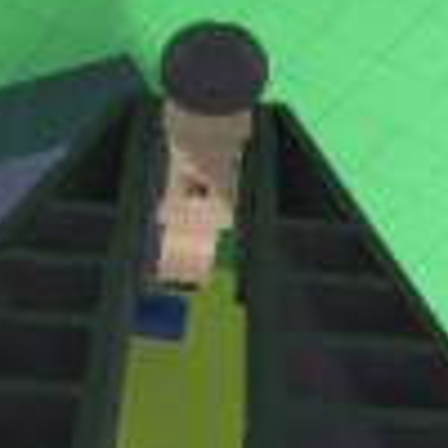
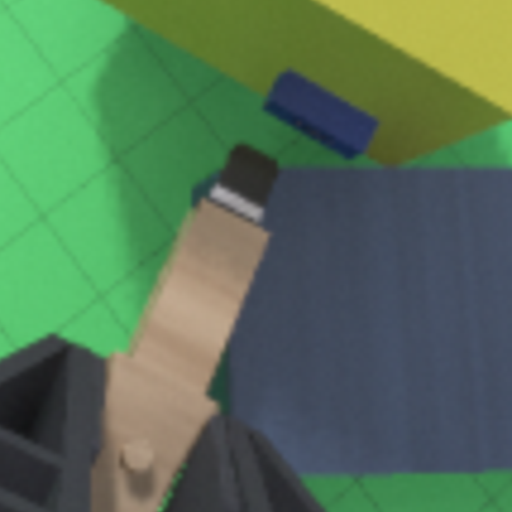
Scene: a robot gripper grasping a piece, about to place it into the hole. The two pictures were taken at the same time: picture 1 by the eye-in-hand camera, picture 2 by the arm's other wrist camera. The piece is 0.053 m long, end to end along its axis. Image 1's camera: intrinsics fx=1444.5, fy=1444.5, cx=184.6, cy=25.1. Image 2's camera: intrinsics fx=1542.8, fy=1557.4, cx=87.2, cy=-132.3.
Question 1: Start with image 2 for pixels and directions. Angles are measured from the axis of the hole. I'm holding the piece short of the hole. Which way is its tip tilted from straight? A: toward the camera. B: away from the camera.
B

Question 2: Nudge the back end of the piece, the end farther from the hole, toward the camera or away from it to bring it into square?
Away from it

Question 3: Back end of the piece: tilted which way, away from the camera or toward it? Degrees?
Toward the camera, 8°

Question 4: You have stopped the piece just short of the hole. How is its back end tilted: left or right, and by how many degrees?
Right, 4°

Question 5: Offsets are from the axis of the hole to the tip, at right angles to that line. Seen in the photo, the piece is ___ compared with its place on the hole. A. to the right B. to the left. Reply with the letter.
B
